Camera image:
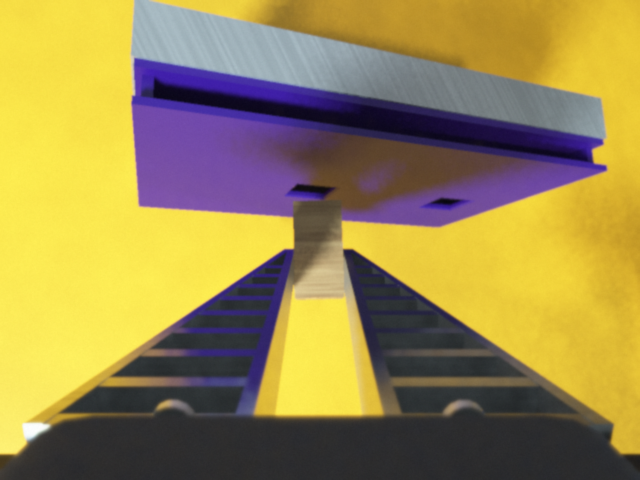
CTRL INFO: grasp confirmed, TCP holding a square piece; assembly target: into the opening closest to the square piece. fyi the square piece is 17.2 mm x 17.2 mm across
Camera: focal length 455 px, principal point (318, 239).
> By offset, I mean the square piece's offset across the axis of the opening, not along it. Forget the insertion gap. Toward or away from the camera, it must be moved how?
Away from the camera
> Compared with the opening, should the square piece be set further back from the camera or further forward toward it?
Further back
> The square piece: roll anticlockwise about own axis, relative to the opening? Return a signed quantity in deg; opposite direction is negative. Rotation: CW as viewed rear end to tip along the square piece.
20
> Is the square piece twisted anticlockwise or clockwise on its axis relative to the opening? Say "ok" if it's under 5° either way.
anticlockwise
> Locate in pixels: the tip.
(317, 206)
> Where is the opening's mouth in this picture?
(311, 192)
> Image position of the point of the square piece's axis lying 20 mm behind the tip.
(318, 259)
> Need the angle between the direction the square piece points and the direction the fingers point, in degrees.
67
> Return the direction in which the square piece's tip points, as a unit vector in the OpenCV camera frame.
[-0.03, -0.99, 0.17]
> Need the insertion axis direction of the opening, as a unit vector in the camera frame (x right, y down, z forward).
[-0.01, -0.98, 0.18]
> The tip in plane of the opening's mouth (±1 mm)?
no
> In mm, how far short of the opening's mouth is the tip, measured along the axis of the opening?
12 mm
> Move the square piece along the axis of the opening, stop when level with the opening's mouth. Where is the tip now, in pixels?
(316, 175)
